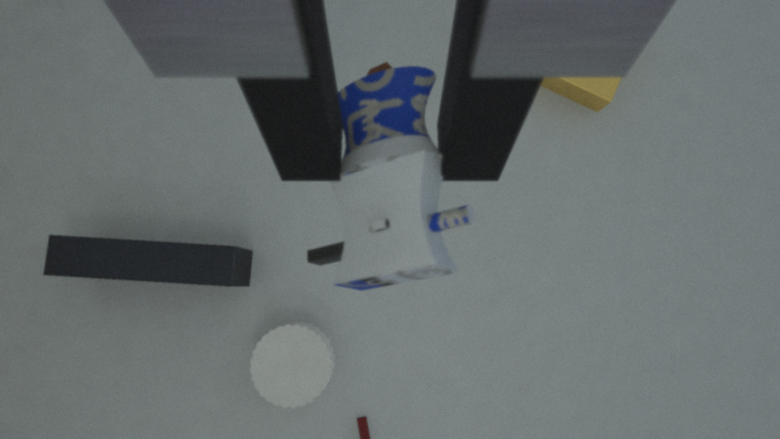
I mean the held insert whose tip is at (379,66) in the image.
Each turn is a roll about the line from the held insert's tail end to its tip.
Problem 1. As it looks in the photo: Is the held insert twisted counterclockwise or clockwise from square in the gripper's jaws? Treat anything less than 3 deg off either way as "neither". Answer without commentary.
Counterclockwise
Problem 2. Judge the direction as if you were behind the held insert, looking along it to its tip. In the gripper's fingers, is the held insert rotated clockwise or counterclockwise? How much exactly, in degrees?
Counterclockwise, 31.6 deg
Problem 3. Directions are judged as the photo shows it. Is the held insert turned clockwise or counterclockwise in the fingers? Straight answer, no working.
Counterclockwise
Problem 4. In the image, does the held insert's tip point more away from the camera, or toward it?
Away
